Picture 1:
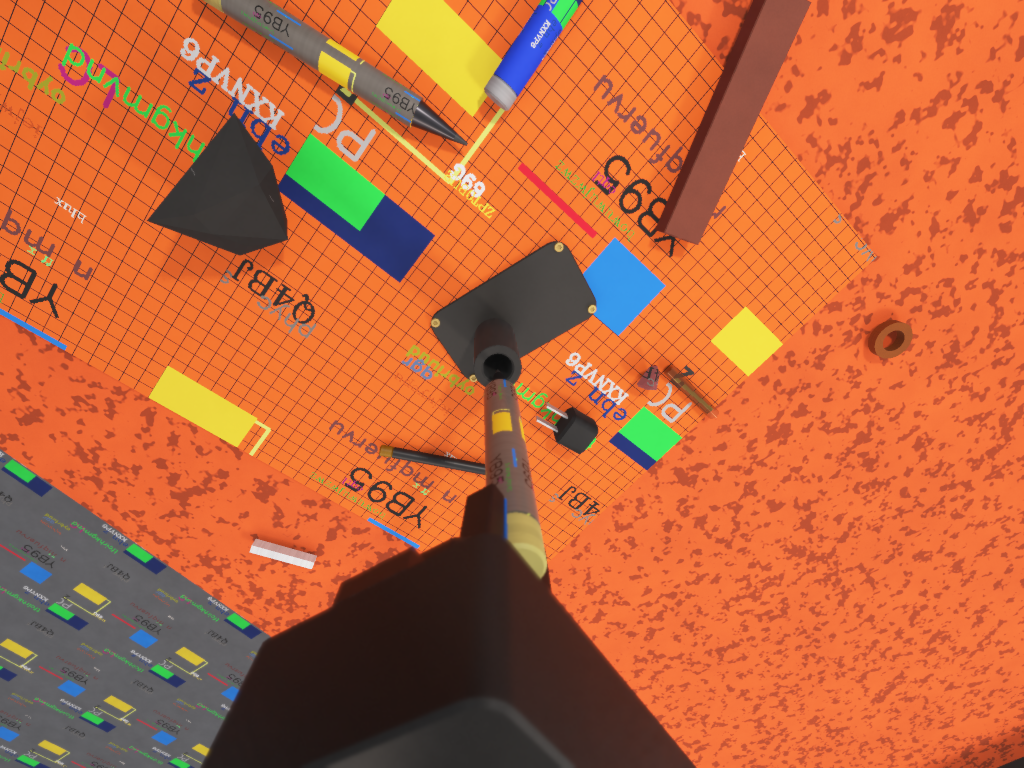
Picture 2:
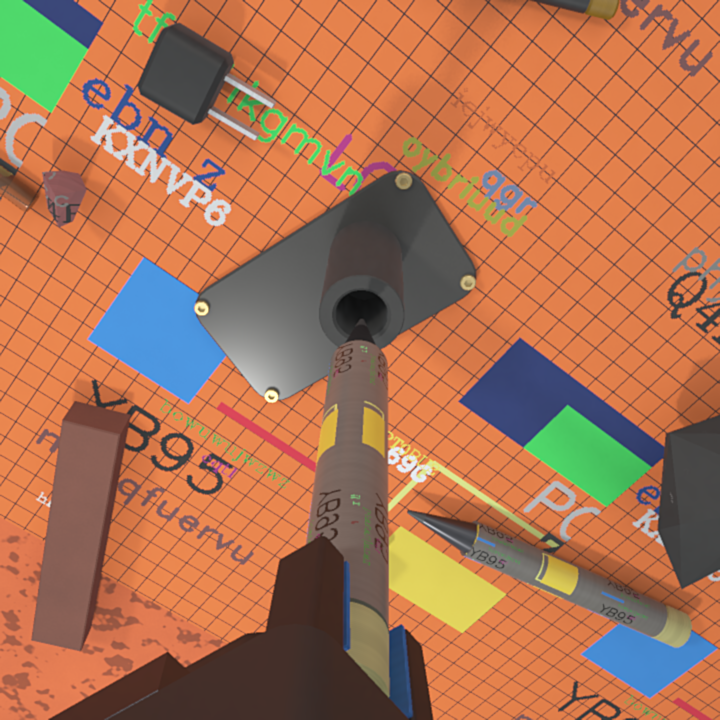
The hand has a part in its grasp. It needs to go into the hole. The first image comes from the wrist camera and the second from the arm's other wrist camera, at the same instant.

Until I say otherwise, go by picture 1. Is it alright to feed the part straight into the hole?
Yes. It's lined up and straight, so push it straight in.
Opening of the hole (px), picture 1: [497, 368]
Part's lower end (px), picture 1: [497, 370]
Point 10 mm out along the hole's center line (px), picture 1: [498, 375]
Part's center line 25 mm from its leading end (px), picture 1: [499, 388]
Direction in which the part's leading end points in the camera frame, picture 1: [-0.07, -0.40, 0.91]
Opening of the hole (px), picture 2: [361, 315]
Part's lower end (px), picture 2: [361, 321]
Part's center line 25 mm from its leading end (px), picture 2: [359, 356]
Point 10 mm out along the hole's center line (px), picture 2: [360, 328]
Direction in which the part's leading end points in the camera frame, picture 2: [0.03, -0.45, 0.89]
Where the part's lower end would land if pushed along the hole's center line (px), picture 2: [362, 315]
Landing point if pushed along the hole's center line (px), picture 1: [497, 368]
